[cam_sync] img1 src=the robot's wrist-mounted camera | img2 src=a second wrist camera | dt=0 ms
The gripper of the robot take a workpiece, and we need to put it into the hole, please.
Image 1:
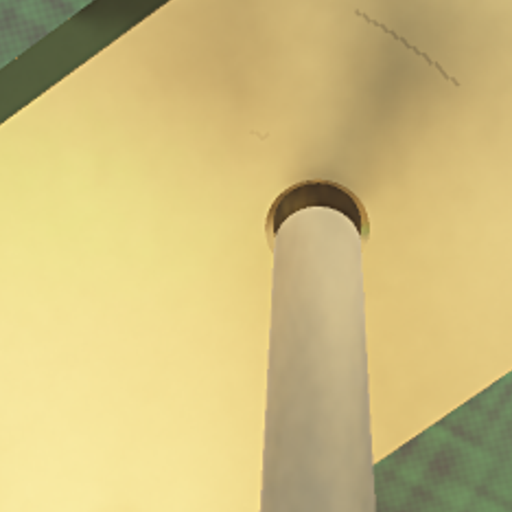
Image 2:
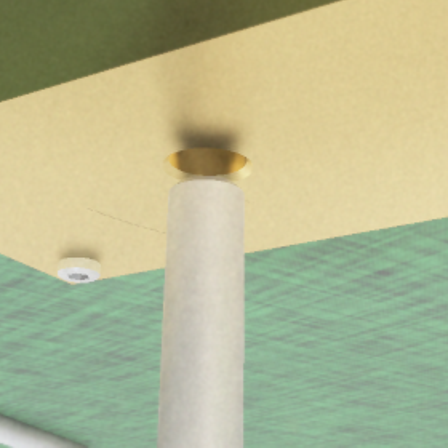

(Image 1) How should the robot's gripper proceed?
It's lined up and straight, so guide it straight in.
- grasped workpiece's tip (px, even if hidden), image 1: x=317, y=243
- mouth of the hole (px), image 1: x=317, y=228
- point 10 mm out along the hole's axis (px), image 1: x=317, y=302
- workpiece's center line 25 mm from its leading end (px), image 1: x=317, y=467
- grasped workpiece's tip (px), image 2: x=206, y=187
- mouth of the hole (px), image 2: x=207, y=166
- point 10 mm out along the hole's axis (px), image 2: x=204, y=276
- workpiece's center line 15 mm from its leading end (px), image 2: x=202, y=361
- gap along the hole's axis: 2.0 mm
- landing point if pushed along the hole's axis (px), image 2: x=207, y=166
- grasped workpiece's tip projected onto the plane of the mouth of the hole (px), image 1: x=317, y=229
